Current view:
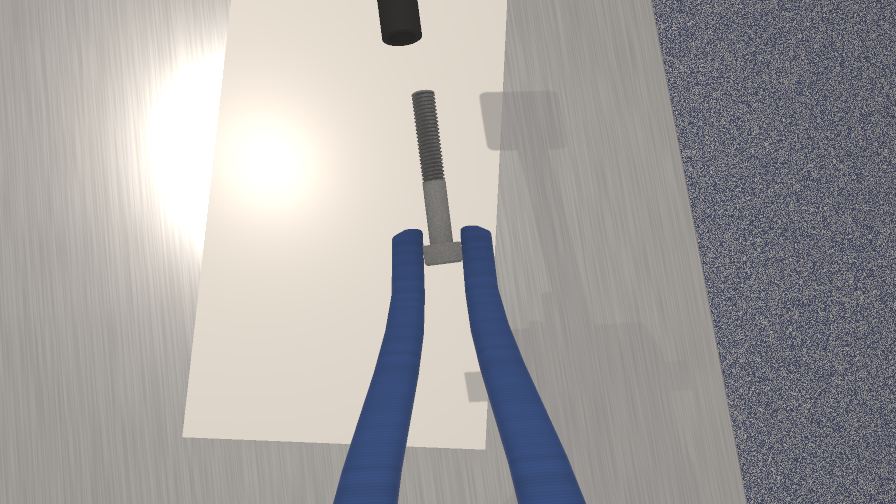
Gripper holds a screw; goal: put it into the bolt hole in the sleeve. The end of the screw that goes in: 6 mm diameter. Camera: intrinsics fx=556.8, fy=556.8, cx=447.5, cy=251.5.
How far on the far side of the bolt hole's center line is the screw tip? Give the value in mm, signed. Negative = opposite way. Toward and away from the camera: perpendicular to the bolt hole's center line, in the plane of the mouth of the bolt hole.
+0.1
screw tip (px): (422, 93)
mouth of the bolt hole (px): (402, 37)
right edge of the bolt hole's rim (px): (416, 36)
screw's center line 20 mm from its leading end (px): (432, 172)
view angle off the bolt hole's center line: 67 degrees
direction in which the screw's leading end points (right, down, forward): [-0.12, -0.99, 0.02]
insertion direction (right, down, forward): [-0.13, -0.99, 0.02]
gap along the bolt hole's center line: 14.5 mm
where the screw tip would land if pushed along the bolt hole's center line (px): (415, 36)
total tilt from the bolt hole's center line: 0 degrees
